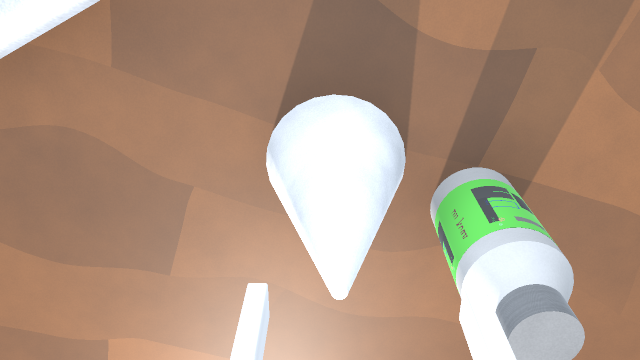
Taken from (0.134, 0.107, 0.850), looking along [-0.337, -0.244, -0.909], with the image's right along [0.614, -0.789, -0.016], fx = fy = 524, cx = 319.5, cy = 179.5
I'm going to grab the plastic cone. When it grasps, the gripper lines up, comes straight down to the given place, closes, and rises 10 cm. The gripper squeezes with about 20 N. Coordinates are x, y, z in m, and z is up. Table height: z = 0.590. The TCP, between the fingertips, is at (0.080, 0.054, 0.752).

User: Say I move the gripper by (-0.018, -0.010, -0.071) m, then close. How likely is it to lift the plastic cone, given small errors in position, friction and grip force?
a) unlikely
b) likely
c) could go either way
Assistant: a

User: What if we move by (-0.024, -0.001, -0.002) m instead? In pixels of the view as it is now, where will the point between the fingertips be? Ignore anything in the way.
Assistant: (306, 357)

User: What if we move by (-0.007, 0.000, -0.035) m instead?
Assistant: (341, 239)

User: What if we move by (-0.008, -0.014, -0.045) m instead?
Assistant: (373, 249)
